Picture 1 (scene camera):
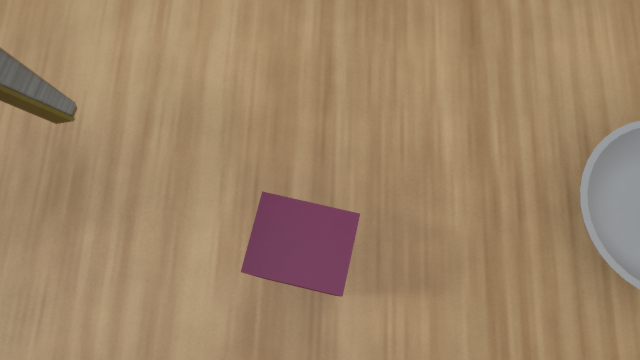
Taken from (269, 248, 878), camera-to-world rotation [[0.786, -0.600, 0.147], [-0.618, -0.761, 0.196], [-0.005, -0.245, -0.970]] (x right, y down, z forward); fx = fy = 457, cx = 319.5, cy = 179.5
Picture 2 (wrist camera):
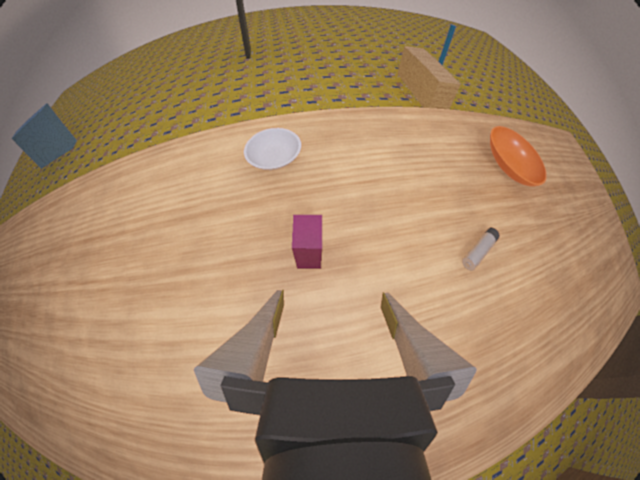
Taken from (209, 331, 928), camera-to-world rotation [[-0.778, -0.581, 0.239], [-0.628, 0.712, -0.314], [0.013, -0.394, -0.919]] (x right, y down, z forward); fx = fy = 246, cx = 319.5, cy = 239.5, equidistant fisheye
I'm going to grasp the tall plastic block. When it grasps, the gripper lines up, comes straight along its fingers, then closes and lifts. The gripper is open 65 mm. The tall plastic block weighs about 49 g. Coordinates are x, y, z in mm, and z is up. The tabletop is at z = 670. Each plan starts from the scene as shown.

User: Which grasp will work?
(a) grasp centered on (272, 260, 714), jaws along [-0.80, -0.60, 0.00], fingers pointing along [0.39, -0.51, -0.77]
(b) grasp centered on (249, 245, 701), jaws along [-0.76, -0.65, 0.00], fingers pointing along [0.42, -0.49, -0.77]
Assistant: (a)
